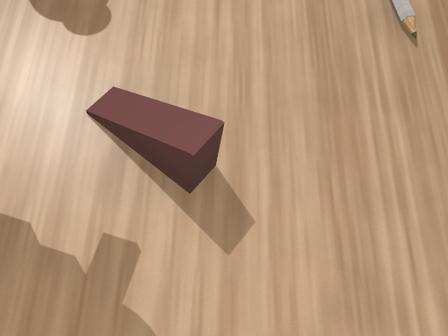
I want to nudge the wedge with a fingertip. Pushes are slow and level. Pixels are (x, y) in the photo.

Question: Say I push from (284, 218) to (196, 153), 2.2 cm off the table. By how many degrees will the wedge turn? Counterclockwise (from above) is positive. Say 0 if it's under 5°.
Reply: 0
